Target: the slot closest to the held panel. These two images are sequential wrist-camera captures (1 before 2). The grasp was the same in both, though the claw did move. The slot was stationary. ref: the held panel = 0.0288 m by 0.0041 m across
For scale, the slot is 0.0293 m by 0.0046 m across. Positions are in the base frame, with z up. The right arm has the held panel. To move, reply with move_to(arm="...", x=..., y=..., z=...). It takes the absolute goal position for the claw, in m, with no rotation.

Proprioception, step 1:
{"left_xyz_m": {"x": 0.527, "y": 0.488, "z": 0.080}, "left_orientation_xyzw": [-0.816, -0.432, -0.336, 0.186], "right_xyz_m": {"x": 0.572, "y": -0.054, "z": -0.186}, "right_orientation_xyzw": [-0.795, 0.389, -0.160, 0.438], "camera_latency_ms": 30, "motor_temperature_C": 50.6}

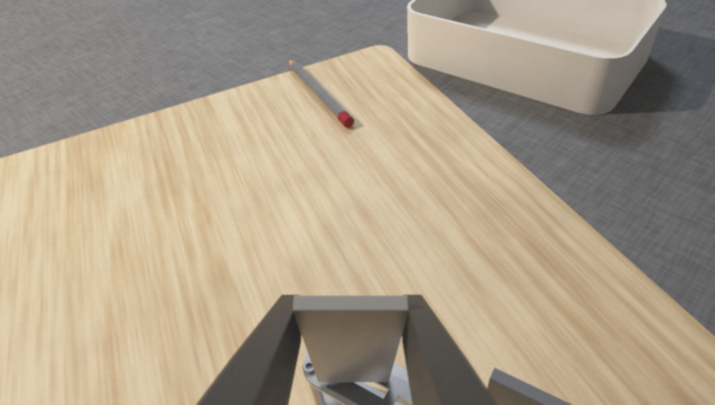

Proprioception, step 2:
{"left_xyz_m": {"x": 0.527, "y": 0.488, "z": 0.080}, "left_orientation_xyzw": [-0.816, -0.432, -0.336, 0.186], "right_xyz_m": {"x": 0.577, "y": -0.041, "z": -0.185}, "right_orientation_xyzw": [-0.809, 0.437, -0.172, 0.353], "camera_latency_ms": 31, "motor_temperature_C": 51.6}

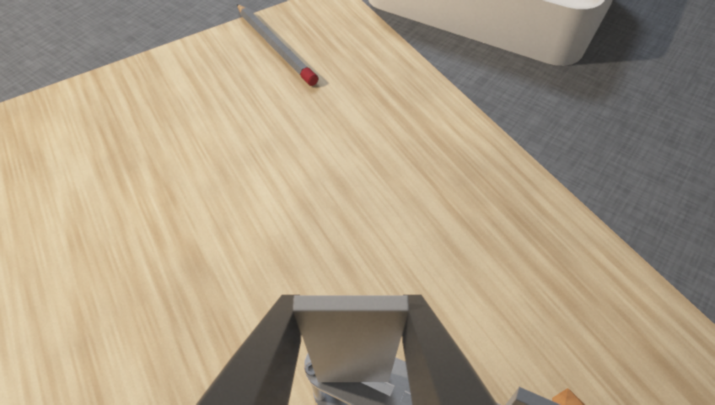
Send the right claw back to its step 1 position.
move_to(arm="right", x=0.572, y=-0.054, z=-0.186)
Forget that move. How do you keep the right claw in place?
move_to(arm="right", x=0.577, y=-0.041, z=-0.185)
